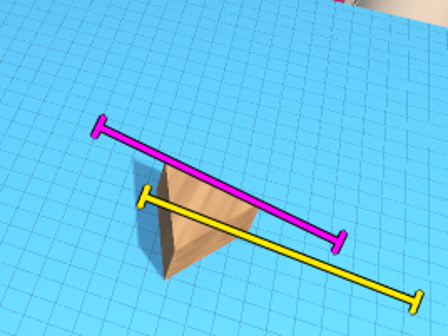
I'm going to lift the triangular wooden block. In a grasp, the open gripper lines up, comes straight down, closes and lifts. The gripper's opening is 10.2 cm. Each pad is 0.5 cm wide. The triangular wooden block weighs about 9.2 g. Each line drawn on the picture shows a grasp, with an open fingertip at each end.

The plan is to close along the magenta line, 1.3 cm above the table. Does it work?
No.
